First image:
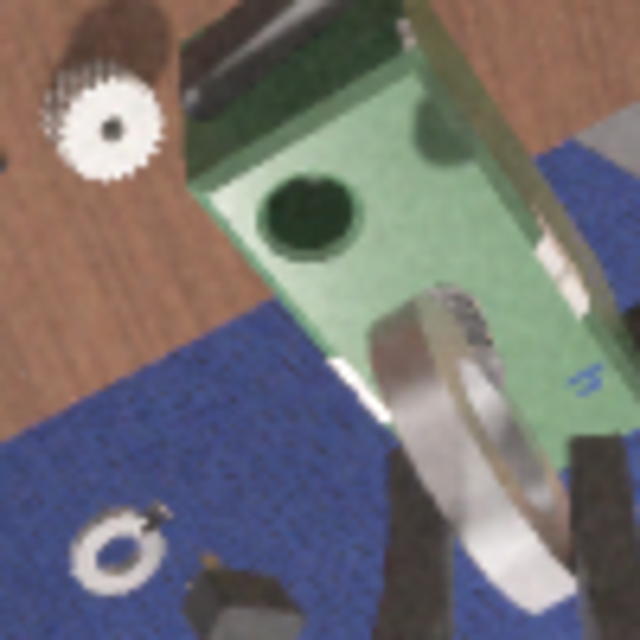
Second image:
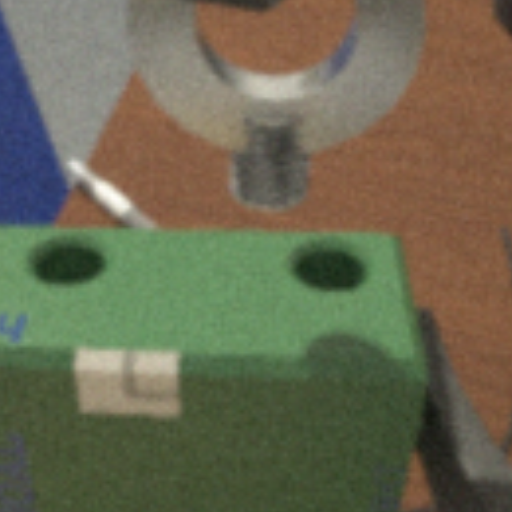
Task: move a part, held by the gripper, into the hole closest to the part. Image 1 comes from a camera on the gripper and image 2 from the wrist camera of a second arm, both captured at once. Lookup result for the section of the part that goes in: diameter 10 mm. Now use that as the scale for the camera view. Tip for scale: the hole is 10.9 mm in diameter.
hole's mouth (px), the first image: x=310, y=218
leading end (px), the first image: x=440, y=320
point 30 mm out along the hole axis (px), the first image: x=336, y=374
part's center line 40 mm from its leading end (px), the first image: x=518, y=564
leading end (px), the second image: x=269, y=190
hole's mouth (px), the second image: x=331, y=264
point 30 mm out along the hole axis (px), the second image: x=343, y=71
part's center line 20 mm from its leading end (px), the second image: x=275, y=44
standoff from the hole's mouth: 18 mm
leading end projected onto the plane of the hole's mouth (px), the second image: x=266, y=303
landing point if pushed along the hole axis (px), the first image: x=416, y=233
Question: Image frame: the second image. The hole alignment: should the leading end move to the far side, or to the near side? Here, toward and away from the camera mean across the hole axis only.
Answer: far side
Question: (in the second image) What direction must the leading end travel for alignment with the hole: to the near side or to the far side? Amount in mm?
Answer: far side, 10 mm
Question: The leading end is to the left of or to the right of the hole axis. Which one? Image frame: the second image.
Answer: left
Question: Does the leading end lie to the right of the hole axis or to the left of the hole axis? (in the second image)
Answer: left
